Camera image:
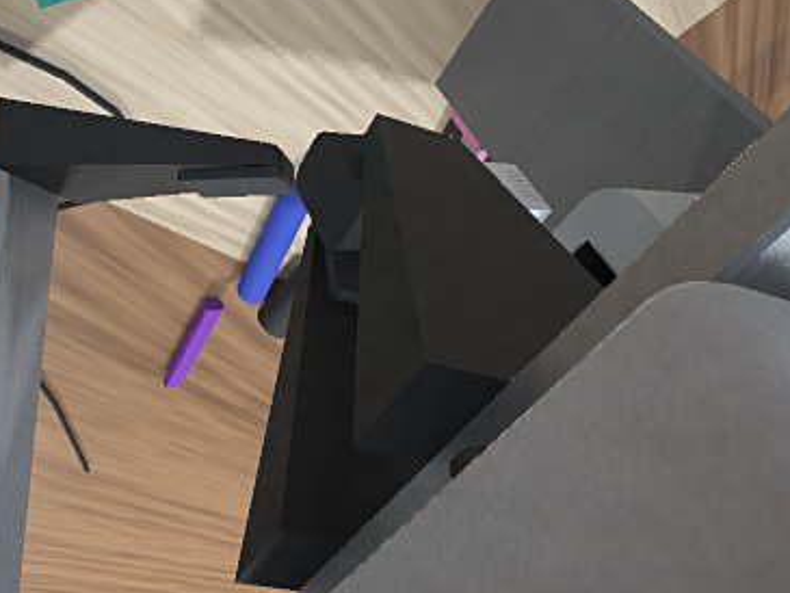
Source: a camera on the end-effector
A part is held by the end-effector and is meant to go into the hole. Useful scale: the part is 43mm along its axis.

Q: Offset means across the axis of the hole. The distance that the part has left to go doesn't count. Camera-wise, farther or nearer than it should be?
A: Farther

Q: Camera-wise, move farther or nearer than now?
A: Nearer

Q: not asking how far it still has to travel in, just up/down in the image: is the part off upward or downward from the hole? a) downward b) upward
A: b
